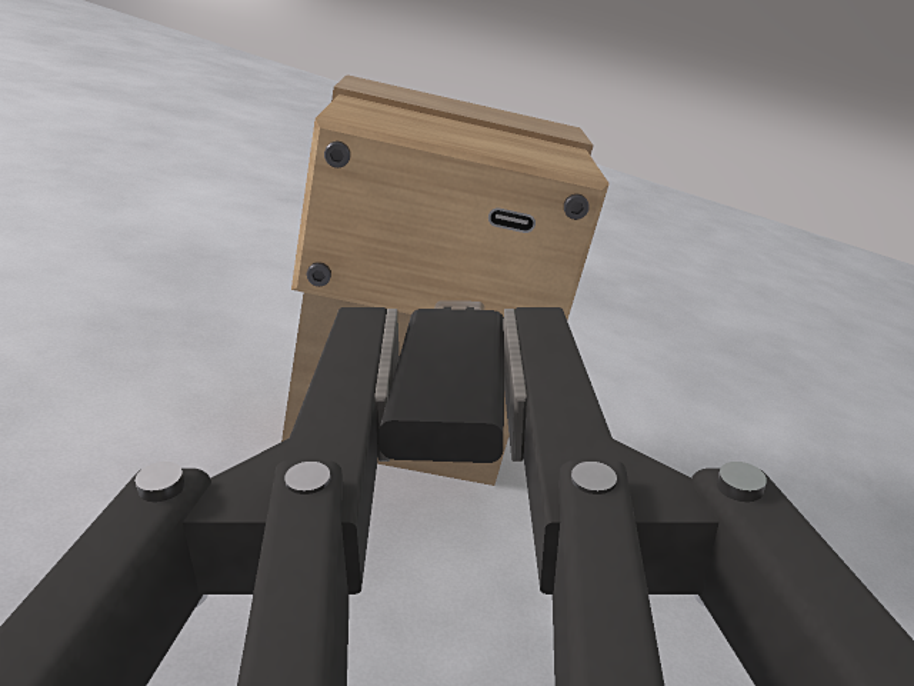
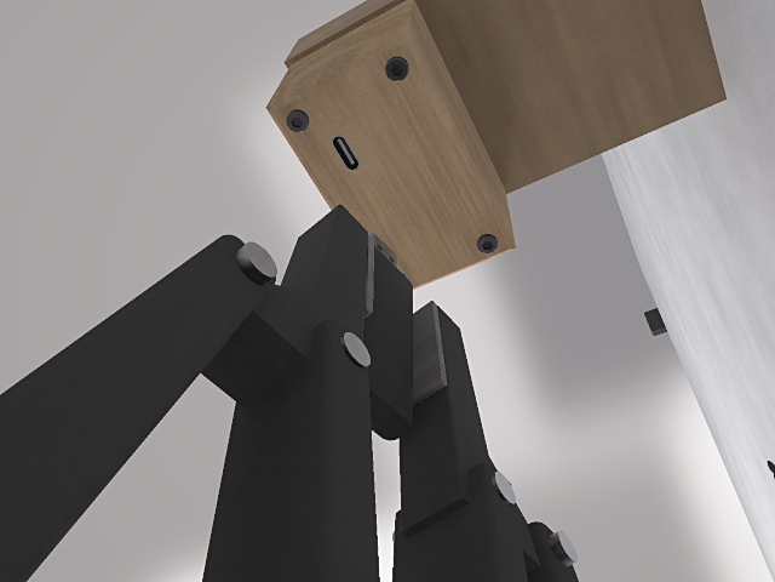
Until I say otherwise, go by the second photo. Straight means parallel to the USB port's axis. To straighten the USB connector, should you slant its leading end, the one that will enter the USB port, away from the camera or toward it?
away
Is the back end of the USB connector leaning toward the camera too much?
No
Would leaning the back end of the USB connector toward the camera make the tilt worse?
No
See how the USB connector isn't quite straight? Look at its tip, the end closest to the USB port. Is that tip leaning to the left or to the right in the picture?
Left
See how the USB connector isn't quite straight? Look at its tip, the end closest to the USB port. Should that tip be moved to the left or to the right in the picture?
Right
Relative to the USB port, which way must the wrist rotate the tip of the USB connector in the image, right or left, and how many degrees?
Right, 2 degrees
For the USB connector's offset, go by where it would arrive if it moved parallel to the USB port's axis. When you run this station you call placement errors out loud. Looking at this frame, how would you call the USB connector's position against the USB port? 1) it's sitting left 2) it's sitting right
2
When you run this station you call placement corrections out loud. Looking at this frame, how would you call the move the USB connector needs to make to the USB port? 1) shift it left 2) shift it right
1
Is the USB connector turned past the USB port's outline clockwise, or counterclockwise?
counterclockwise
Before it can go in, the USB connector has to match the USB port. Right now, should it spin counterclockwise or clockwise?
clockwise
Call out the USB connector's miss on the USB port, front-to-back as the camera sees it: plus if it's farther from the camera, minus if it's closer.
+2.5 mm
